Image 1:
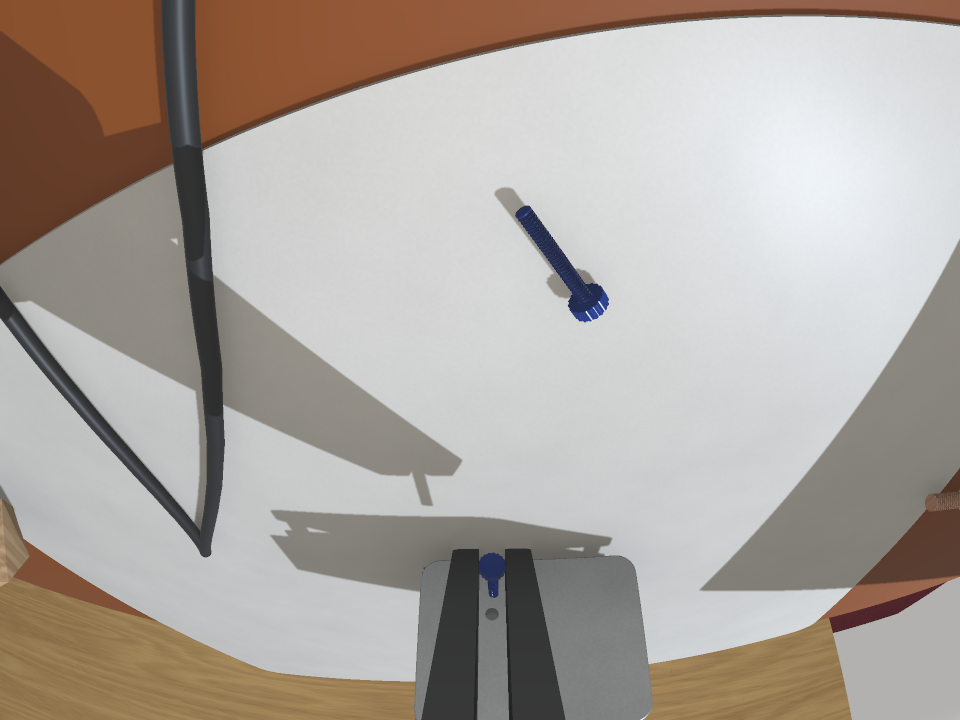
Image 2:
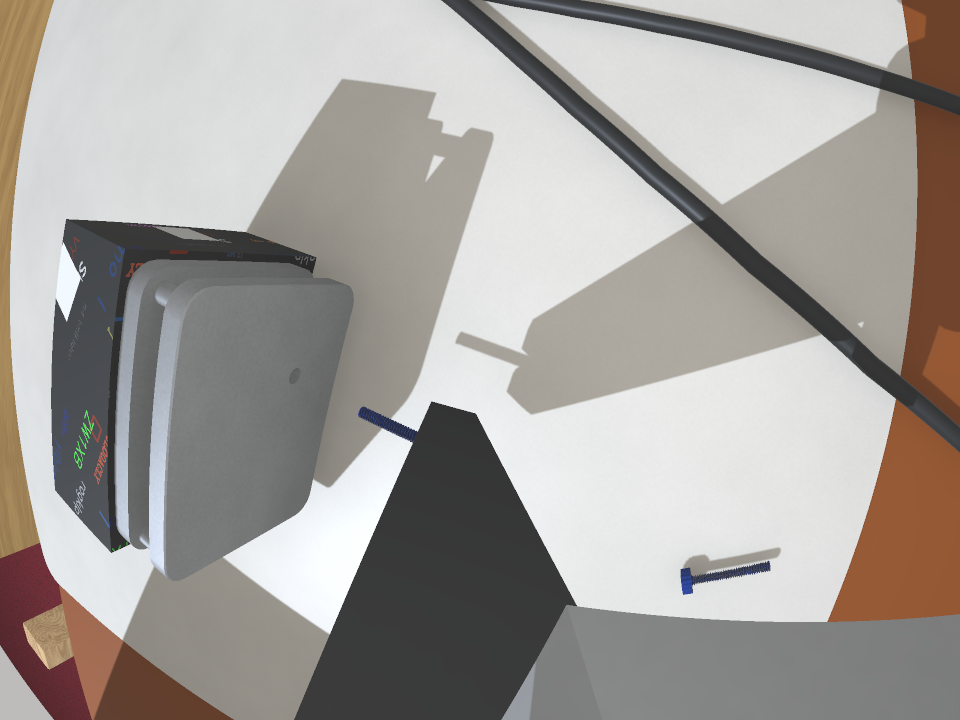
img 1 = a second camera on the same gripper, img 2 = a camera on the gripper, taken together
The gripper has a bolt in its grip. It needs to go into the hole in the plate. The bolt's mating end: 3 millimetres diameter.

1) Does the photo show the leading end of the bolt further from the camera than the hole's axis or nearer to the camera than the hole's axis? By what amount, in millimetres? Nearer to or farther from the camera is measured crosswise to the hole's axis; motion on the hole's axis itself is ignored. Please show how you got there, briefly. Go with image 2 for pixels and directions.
Image 2: tip at [361, 411], hole at [294, 376]
Image 1: tip at [493, 593], hole at [491, 614]
Let g be the gap along the axis, d the offset away from image 2's camera, and s the offset downward in image 2
s ≈ 0.5 mm
In image 2 it looks 18.0 mm out along the axis: 0.83 g + 0.55 d = 18.0
In image 1 it looks 6.2 mm out along the axis: 0.28 g + 0.87 d - 0.41 s = 6.2
Solving: g = 21.4 mm, d = 0.5 mm
=> 0.5 mm further

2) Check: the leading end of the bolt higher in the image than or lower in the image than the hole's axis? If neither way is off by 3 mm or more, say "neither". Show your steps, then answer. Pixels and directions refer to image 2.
Tip at [361, 411], hole at [294, 376]
Gap along the axis ≈ 21.4 mm
Pushed straight in, it lands at [294, 378]
Its miss has a component of 1.8 px toward the bottom of the picture
Scale that way ≈ 3.89 px/mm
Offset = 1.8 / 3.89 = 0.5 mm
=> neither

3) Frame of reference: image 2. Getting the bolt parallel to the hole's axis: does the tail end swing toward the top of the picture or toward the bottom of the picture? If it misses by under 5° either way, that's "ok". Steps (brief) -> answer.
Tip at [361, 411]
10 mm back along its center line: [396, 428]
If it were straight, that would be at [396, 428]
The difference has a component of 0.5 px toward the top of the picture
At about 4.29 px/mm, that's 0.5 / 4.29 = 0.1 mm
Its tail end leans asin(0.1 / 10) = 1° that way, so its tip points toward the bottom of the picture
=> ok

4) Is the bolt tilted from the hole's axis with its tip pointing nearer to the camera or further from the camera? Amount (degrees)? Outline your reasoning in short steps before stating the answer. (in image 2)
If it were straight, the bolt would be seen about 65° from end-on
It's seen about 63° from end-on
Its tail end leans 65 - 63 = 2° nearer to the camera, so its tip points further from the camera
=> 2° further
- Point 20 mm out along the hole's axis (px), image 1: [491, 595]
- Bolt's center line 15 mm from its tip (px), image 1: [492, 576]
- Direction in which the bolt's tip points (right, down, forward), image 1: [0.03, 0.69, 0.72]
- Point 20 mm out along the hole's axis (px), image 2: [356, 407]
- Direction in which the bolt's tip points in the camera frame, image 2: [-0.90, -0.34, 0.29]
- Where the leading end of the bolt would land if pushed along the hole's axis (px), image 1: [493, 613]

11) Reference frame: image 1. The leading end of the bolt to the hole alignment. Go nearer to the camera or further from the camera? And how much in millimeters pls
0.1 mm nearer

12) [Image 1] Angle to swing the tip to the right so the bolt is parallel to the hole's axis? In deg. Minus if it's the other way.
-1
